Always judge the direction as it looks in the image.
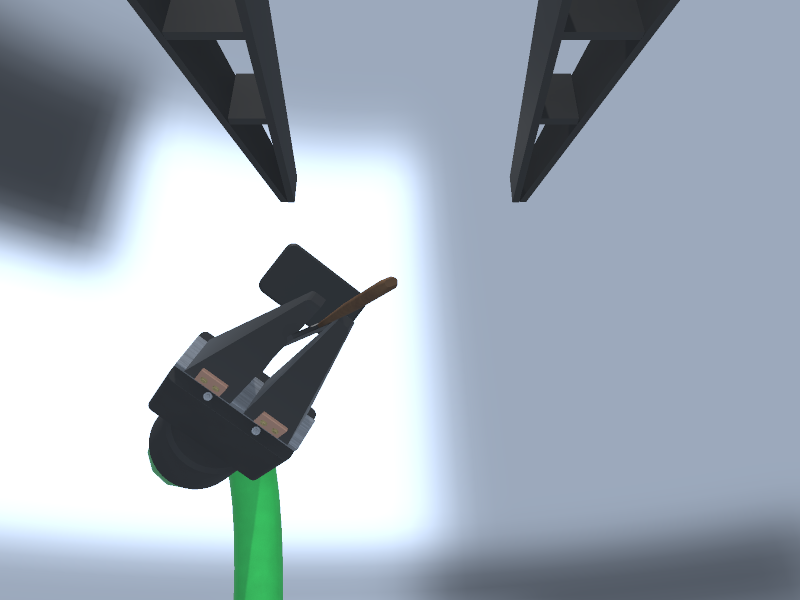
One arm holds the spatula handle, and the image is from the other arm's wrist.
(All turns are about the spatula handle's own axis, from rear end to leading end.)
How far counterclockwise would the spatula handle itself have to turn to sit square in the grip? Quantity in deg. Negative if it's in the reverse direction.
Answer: +30
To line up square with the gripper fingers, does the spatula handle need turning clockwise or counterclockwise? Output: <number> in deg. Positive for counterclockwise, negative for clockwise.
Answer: +30
